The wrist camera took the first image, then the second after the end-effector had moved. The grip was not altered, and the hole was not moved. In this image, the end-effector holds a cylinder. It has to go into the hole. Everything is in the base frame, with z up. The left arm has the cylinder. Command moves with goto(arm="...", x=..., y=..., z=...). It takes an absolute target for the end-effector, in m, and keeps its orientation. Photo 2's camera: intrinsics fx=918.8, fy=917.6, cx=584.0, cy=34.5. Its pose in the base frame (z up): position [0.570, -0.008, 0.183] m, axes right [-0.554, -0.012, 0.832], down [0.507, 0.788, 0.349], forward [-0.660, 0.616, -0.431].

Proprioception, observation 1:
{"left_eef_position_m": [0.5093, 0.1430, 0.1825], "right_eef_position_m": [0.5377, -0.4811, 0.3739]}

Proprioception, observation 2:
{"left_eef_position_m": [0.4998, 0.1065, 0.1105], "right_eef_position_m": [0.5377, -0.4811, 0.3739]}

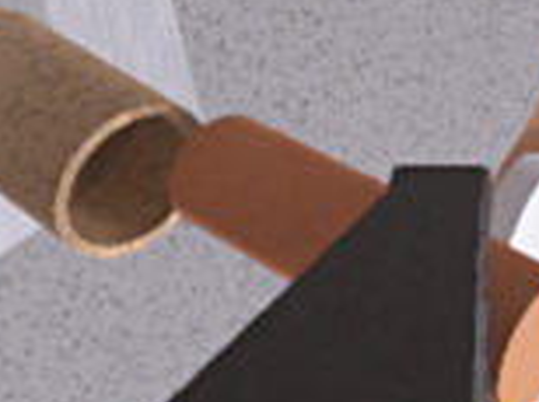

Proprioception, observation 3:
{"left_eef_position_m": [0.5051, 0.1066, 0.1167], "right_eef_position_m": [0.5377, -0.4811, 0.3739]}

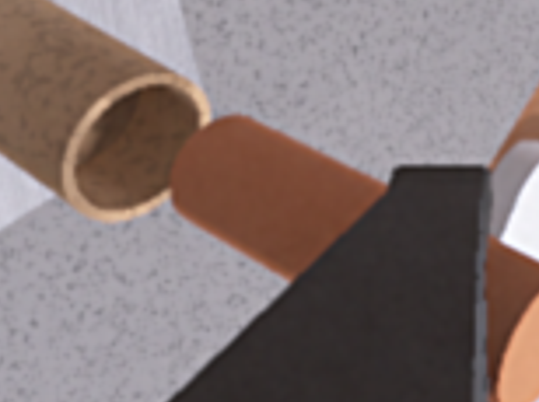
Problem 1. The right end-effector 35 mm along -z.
goto(arm="right", x=0.5377, y=-0.4811, z=0.3389)
